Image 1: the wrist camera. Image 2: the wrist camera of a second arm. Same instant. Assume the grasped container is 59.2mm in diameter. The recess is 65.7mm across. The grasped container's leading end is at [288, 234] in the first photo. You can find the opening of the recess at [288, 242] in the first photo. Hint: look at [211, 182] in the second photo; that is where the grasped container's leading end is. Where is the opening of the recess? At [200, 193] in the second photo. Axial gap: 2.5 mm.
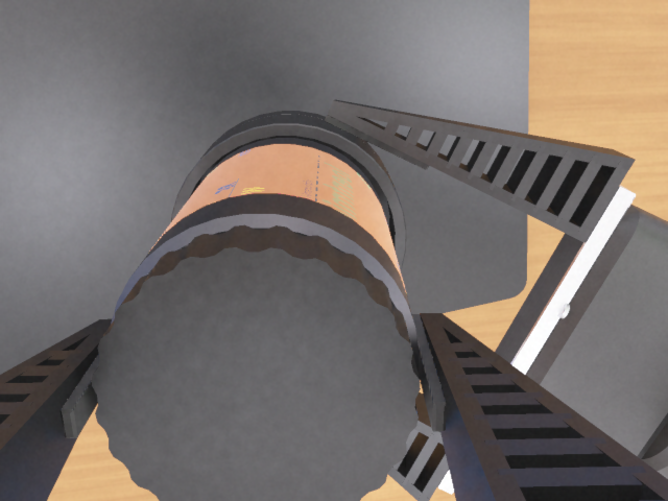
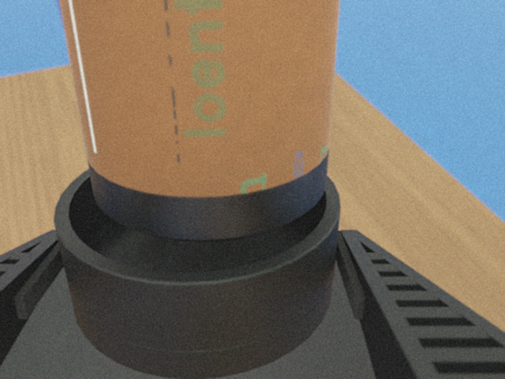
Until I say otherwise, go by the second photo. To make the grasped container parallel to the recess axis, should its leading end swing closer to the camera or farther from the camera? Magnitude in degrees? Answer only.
Farther, 0.8°
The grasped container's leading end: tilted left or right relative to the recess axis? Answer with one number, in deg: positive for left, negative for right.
-0.2
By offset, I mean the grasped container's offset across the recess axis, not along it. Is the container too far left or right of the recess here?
right
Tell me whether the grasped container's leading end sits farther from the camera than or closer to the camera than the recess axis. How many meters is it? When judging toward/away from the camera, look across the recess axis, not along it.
Farther, 0.0012 m
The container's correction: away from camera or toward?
Toward the camera.
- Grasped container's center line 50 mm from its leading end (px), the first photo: [275, 300]
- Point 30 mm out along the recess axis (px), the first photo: [284, 278]
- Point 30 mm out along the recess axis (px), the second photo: [193, 81]
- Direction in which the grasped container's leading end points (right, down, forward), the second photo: [0.01, 0.88, 0.48]
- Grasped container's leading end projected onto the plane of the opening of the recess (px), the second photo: [212, 190]
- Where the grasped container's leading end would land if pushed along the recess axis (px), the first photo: [288, 231]
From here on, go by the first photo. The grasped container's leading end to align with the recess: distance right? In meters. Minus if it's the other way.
0.0006
